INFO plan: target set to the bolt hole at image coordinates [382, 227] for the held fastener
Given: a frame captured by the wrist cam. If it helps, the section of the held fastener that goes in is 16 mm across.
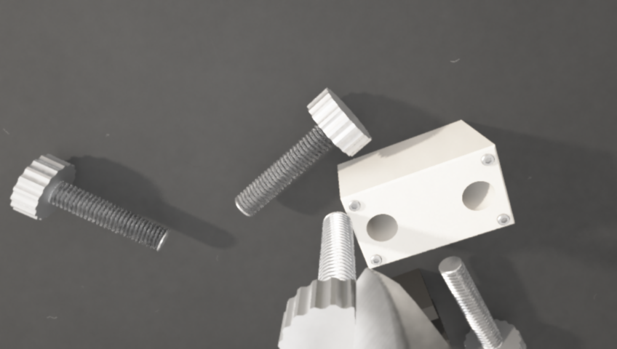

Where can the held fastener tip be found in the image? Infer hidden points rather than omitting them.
(337,224)
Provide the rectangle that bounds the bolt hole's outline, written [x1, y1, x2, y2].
[366, 213, 398, 241]
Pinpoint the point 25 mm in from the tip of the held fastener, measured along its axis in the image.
(337,250)
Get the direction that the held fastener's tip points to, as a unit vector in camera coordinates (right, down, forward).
[0.07, -0.38, 0.92]
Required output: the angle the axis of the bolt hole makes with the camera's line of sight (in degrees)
30
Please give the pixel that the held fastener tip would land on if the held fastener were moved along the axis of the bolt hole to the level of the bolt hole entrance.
(337,222)
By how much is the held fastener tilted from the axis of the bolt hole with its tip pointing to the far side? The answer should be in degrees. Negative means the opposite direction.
-1
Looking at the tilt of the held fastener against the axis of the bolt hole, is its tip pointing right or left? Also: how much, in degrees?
2 deg right
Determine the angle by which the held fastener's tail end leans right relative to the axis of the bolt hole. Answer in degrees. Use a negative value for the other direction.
-2
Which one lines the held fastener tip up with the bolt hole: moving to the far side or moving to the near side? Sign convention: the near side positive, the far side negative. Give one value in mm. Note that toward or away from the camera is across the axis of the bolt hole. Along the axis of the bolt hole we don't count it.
-7.3
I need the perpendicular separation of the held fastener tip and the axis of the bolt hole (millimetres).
23.7
